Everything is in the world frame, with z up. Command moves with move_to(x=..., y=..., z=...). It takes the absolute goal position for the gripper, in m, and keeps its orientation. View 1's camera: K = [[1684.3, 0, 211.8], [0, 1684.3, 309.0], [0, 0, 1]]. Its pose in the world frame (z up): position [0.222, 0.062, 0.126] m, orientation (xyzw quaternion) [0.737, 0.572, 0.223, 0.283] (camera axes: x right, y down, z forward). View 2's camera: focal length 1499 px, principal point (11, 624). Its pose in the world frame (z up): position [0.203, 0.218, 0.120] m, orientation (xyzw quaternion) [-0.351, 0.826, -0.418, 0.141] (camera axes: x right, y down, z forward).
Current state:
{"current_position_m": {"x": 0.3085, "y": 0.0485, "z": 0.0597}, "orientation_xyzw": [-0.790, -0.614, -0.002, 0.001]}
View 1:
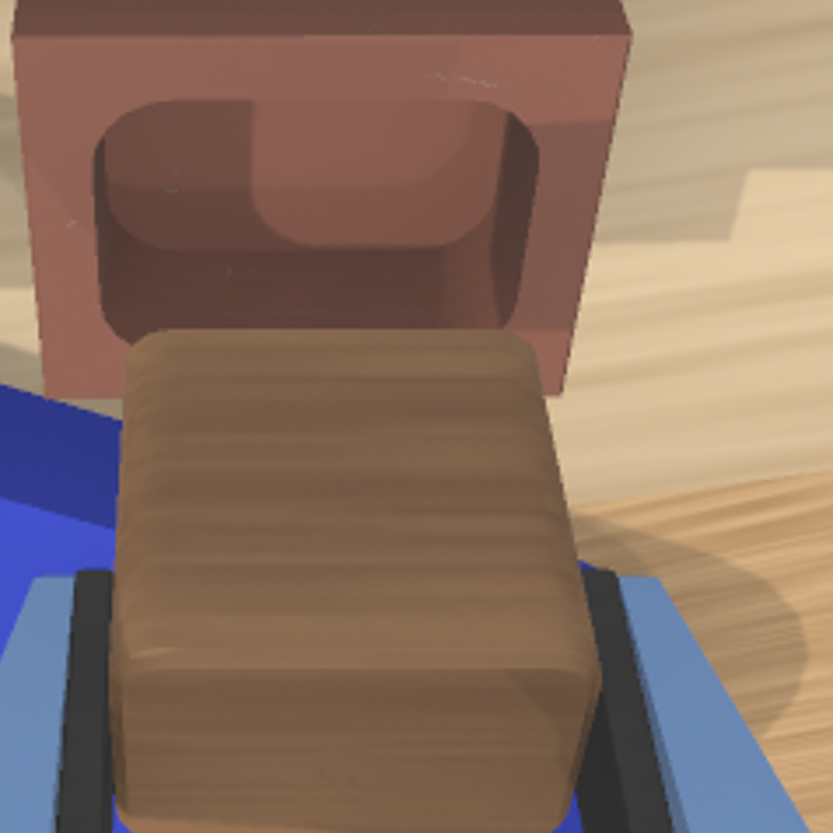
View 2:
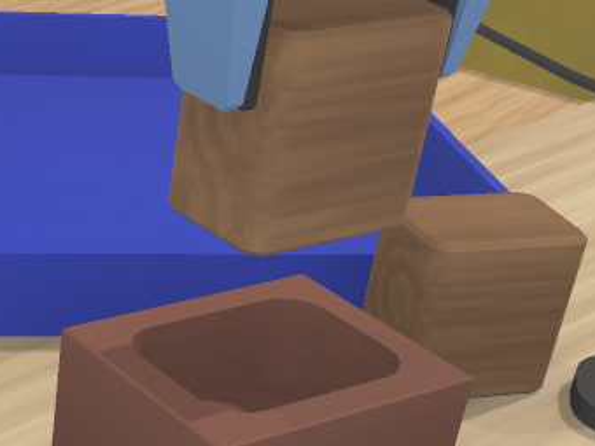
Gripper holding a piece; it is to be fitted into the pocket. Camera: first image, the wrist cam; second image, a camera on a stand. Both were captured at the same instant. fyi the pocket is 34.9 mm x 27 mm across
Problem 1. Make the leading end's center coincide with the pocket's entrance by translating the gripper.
move_to(x=0.3076, y=0.0487, z=0.0395)
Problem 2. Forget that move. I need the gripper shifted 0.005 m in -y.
move_to(x=0.3085, y=0.0435, z=0.0597)
